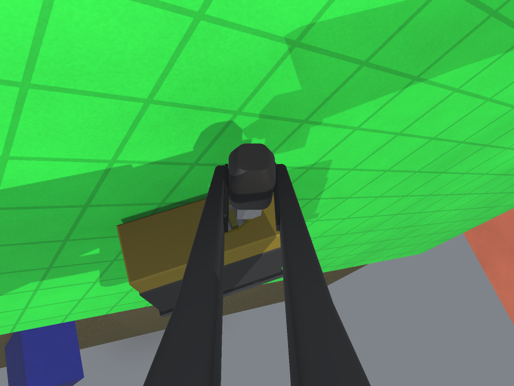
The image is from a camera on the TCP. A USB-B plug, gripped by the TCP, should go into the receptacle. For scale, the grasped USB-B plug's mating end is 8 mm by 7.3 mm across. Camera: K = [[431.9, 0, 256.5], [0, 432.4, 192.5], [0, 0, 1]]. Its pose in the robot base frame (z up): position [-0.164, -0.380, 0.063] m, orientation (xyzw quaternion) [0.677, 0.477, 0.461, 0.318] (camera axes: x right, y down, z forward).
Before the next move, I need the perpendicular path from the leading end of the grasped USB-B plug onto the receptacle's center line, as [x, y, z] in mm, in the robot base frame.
[-0.6, -4.6, -4.4]

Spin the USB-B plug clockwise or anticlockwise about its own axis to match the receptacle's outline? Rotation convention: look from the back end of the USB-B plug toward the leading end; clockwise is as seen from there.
anticlockwise

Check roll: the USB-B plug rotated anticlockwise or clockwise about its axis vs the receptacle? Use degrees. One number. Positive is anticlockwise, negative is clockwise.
-17

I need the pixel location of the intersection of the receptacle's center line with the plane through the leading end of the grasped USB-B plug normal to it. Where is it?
(230, 199)

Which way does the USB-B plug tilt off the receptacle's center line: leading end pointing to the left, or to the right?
left

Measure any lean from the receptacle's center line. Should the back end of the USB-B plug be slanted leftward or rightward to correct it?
It should be slanted leftward.

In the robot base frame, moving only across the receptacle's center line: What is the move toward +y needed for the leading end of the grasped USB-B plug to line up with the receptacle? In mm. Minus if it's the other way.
-4.6

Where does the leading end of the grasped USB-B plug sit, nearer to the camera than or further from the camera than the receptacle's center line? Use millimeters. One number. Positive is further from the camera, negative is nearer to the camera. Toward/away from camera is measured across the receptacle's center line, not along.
-3.1

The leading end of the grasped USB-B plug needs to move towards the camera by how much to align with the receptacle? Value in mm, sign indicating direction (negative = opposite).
-3.1

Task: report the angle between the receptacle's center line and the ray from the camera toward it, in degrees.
20 deg

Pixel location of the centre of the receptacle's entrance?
(232, 216)

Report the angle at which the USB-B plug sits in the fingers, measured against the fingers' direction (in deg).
70 deg

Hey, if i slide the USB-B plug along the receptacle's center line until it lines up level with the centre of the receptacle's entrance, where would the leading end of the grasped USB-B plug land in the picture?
(249, 224)

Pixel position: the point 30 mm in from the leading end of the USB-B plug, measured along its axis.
(252, 161)

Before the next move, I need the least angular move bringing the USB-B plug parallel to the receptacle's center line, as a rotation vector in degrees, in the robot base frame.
[0, 0, 2]

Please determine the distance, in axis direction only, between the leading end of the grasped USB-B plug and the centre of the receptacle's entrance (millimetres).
15.7 mm

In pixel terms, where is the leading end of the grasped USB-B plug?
(248, 207)
